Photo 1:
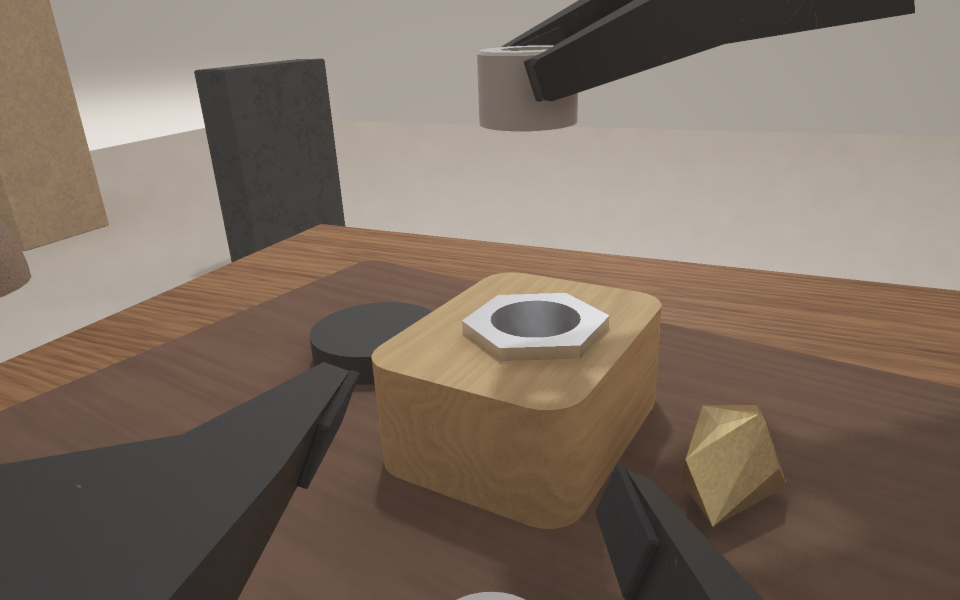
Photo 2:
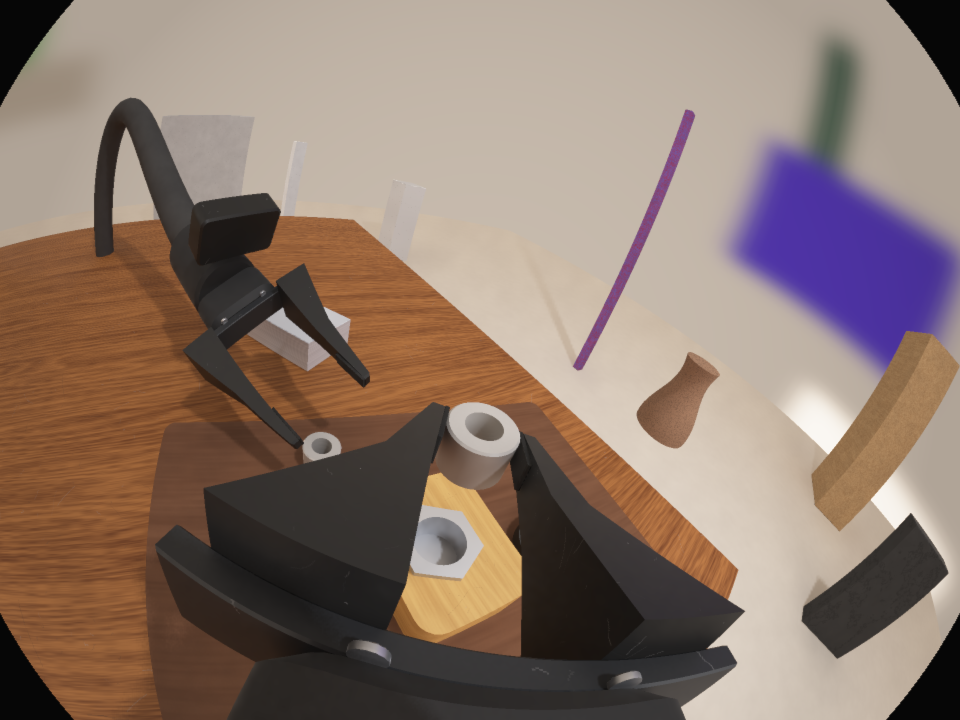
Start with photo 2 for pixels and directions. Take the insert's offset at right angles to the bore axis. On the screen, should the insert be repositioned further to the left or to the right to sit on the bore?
It should be repositioned further to the right.

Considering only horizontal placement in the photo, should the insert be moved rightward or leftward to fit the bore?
It should be moved rightward.

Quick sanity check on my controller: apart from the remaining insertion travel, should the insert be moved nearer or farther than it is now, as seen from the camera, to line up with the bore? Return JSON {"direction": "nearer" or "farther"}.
{"direction": "nearer"}

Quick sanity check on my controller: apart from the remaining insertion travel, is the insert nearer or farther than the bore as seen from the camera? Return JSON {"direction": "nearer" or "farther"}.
{"direction": "farther"}
